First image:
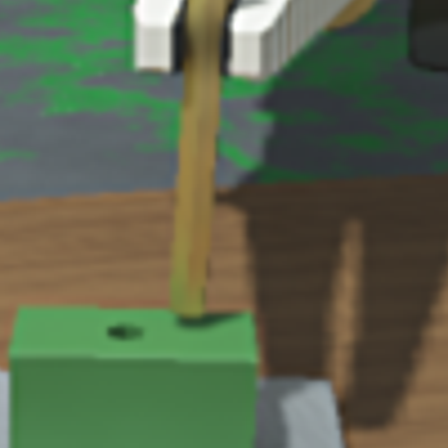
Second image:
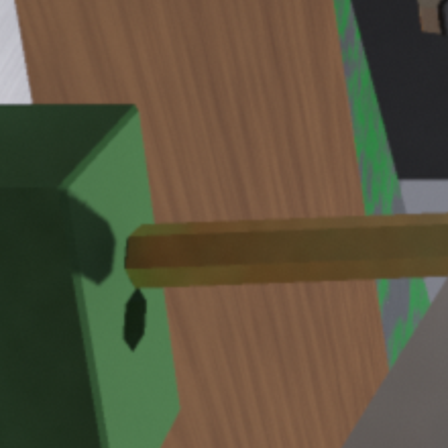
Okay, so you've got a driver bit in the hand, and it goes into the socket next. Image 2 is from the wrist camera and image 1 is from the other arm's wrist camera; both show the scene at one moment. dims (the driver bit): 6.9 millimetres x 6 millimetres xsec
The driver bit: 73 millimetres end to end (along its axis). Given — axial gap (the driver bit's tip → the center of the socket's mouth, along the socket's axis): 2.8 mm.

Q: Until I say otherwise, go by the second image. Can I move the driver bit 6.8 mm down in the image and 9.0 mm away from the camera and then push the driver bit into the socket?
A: No. Swing the driver bit's tail end 2° down in the image, pivoting on its tip. Roll it 8° counterclockwise, as seen from its tail end. Then make that move, and push it straight in.
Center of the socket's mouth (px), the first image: x=125, y=332
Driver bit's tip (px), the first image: x=186, y=310
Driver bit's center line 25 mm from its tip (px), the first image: x=196, y=175
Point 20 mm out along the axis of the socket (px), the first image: x=127, y=224
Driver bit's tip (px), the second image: x=134, y=256
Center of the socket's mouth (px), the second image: x=135, y=319
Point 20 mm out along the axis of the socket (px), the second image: x=309, y=319
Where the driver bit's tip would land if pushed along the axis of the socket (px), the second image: x=109, y=256
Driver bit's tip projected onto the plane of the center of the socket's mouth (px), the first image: x=186, y=325

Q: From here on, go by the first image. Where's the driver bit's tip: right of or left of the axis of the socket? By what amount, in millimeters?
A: 10.6 mm right

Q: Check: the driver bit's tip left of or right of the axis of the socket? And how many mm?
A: 10.6 mm right

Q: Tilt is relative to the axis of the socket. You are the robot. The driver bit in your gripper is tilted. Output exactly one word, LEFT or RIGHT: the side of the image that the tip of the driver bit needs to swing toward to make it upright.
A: RIGHT
